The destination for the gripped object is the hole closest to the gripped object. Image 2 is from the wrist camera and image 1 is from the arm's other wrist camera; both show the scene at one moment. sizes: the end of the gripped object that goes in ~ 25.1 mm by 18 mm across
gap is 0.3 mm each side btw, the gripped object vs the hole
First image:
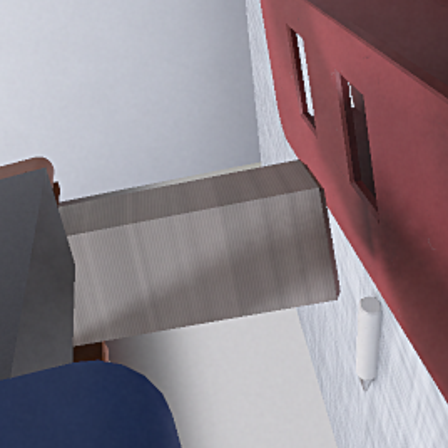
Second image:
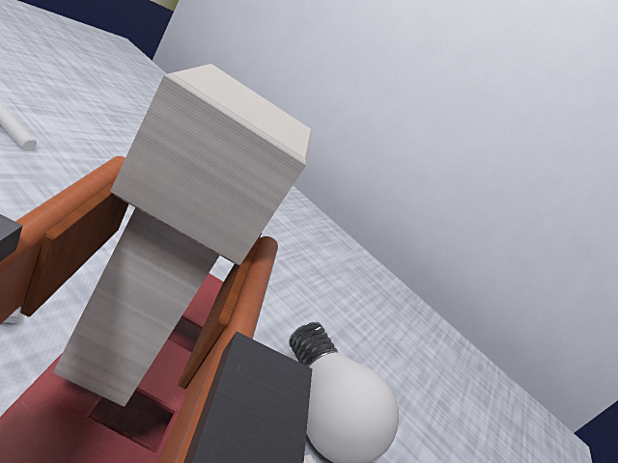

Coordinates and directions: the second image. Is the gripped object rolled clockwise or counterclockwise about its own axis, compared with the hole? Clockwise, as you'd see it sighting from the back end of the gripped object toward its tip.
counterclockwise
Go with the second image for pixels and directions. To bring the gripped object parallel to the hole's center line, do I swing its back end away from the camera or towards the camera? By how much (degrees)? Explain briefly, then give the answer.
If it were straight, the gripped object would be seen about 40° from end-on
It's seen about 40° from end-on
Its back end leans 40 - 40 = 0°
Answer: 0°
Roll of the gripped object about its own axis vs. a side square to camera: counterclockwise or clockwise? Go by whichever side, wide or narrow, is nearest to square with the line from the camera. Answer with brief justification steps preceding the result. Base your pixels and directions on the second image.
Across its tip, its midline runs from (70, 357) to (131, 387)
Square to the camera, that would run from (69, 359) to (131, 385)
So it's rolled about 4° clockwise
Answer: clockwise
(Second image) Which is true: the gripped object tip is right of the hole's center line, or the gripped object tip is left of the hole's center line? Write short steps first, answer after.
Tip at (101, 372), hole at (135, 412)
Gap along the axis ≈ 8.9 mm
Pushed straight in, it lands at (92, 388)
Its miss has a component of 49.5 px left
Scale that way ≈ 2.87 px/mm
Offset = 49.5 / 2.87 = 17.2 mm
Answer: left
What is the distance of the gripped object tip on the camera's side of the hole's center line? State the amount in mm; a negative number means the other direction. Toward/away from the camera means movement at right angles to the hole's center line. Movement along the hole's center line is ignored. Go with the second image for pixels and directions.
-1.1
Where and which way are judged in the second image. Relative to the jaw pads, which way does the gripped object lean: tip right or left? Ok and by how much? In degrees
left, 2°
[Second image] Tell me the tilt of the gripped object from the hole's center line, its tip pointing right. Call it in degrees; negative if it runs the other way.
0
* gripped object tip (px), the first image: (323, 226)
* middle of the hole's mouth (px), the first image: (356, 143)
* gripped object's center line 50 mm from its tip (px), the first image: (95, 268)
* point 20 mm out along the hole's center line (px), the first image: (258, 163)
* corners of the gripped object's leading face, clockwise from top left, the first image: (306, 165), (324, 189), (340, 291), (322, 258)
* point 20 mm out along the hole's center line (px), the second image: (157, 377)
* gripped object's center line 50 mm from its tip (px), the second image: (160, 268)
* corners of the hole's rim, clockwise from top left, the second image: (116, 377), (176, 410), (155, 451), (88, 415)
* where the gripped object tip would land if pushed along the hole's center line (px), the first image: (365, 218)
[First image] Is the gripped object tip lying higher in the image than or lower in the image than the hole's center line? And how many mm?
lower, 15.4 mm
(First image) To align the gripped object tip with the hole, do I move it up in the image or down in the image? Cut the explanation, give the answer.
up
